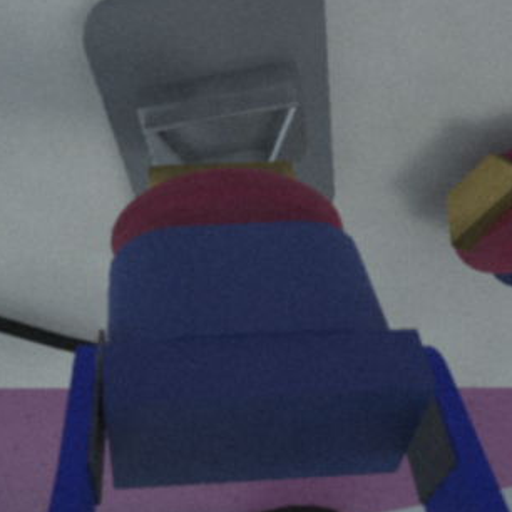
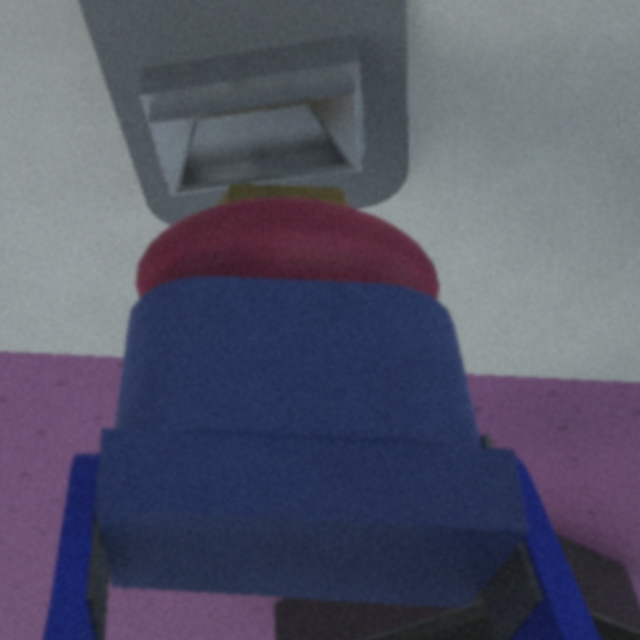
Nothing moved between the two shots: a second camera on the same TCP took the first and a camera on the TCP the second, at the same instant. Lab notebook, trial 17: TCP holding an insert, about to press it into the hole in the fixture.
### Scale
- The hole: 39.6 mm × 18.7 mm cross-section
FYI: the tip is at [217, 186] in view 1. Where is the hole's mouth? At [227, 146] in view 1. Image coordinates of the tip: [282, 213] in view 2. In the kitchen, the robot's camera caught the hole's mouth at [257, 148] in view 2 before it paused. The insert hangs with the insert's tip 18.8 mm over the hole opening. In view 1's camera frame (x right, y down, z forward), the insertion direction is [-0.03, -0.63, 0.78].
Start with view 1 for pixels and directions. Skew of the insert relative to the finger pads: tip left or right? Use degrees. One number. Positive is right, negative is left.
-3
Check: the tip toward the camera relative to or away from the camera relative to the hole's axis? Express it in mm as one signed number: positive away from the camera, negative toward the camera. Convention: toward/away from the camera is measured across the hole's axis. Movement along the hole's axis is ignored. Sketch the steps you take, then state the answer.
View 1: tip at [217, 186], hole at [227, 146]
View 2: tip at [282, 213], hole at [257, 148]
Let g be the gap along the axis, d the offset away from view 1's camera, and s the offset to the right in view 1
s ≈ -4.1 mm
In view 1 it looks 10.3 mm out along the axis: 0.66 g + 0.75 d + 0.01 s = 10.3
In view 2 it looks 14.0 mm out along the axis: 0.65 g - 0.76 d + 0.03 s = 14.0
Solving: g = 18.7 mm, d = -2.6 mm
=> -2.6
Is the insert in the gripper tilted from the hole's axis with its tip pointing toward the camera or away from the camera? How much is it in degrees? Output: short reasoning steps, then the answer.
Tip at [217, 186]
50 mm back along its center line: [246, 348]
If it were straight, that would be at [239, 353]
The difference has a component of 4.3 px toward the camera
At about 2.61 px/mm, that's 4.3 / 2.61 = 1.6 mm
Its tail end leans asin(1.6 / 50) = 2° that way, so its tip points away from the camera
=> Away, 2 deg
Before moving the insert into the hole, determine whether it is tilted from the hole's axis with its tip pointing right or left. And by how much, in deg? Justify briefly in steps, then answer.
Tip at [217, 186]
50 mm back along its center line: [246, 348]
If it were straight, that would be at [239, 353]
The difference has a component of 8.5 px right
At about 4.79 px/mm, that's 8.5 / 4.79 = 1.8 mm
Its tail end leans asin(1.8 / 50) = 2° that way, so its tip points left
=> Left, 2 deg
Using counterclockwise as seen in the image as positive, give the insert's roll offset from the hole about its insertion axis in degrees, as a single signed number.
-12
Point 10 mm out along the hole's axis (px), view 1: [230, 169]
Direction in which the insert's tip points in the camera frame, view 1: [-0.06, -0.60, 0.80]
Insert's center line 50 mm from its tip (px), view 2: [292, 437]
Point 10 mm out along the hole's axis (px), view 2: [259, 177]
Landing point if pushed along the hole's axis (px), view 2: [276, 155]
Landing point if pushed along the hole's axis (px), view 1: [212, 141]
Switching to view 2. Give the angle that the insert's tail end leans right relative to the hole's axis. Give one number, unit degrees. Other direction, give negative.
-2
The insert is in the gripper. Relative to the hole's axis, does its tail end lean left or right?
Left
